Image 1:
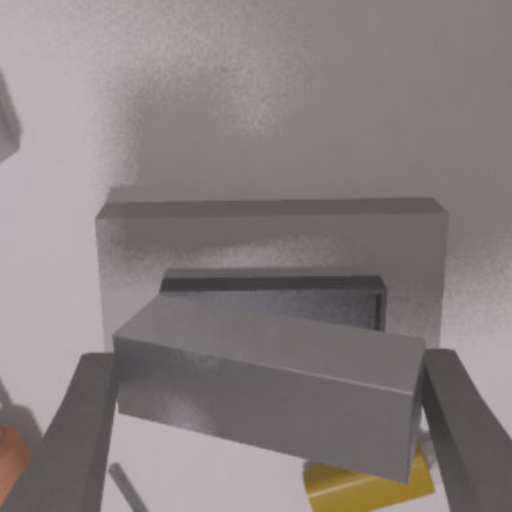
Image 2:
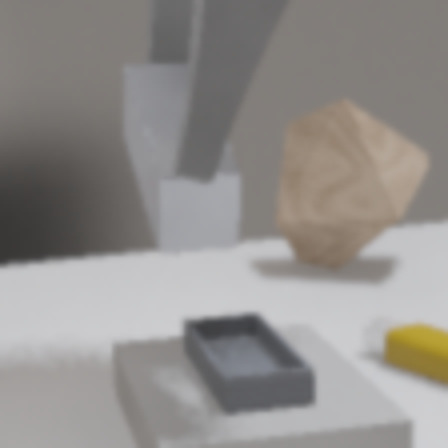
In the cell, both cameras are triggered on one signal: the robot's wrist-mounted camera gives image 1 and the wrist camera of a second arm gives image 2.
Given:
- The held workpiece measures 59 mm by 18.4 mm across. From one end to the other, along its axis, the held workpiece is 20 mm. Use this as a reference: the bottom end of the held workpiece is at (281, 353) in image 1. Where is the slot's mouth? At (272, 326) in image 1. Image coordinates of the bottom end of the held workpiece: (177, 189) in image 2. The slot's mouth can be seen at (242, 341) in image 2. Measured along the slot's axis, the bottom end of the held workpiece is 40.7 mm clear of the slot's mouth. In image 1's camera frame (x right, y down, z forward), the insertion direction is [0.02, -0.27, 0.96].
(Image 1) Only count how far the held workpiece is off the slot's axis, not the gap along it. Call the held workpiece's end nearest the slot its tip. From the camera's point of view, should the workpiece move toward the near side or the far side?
Toward the far side.

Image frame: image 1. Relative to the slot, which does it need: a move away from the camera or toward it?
away

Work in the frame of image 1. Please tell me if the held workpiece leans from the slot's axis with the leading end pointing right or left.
right

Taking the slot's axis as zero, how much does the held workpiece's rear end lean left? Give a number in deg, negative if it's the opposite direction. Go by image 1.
22
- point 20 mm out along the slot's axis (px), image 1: (277, 364)
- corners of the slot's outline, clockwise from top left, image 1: (164, 296), (381, 294), (378, 356), (167, 358)
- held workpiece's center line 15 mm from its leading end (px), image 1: (258, 390)
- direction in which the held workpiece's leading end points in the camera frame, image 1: [0.39, -0.26, 0.88]
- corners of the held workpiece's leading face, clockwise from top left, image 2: (124, 137), (193, 132), (237, 249), (159, 255)
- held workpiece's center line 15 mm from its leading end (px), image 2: (178, 134)
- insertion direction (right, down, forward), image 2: [0.05, 0.96, 0.28]
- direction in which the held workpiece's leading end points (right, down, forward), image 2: [-0.04, 0.79, 0.61]
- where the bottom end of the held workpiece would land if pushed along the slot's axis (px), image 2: (188, 347)
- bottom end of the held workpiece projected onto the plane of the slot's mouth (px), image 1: (270, 278)

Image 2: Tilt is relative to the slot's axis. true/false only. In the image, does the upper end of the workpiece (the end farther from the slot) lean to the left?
false
